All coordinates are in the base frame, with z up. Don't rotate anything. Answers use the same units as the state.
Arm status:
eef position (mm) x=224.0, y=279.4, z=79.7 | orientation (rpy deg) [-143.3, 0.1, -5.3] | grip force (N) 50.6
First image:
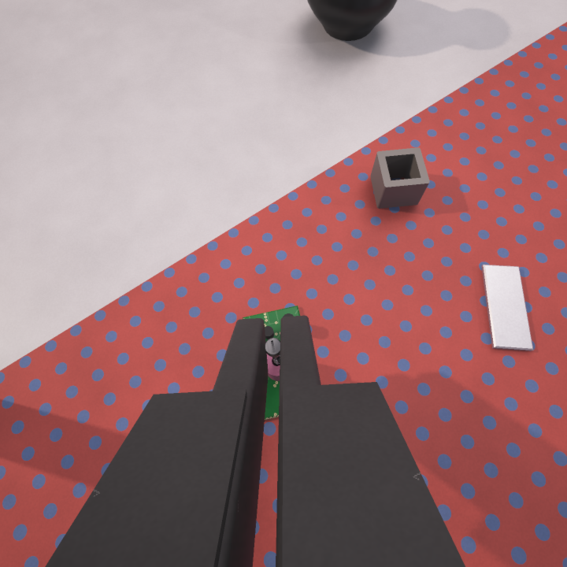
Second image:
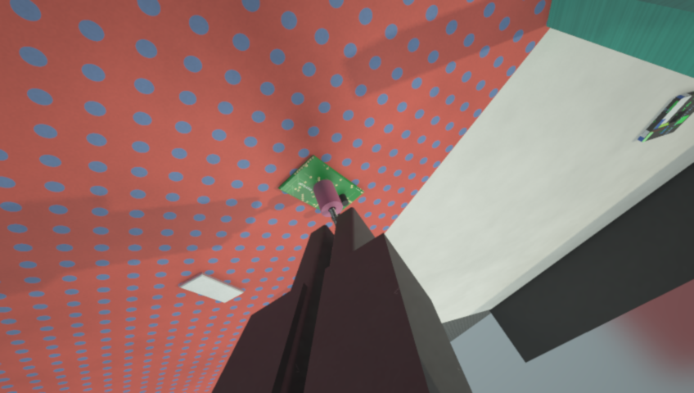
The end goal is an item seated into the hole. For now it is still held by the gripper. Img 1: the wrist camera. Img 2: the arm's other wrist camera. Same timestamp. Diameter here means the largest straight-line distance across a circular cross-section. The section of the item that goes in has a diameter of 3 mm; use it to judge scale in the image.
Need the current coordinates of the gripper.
x=224.0, y=279.4, z=79.7

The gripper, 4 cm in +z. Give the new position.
x=224.0, y=279.4, z=119.7

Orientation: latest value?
[-143.3, 0.1, -5.3]
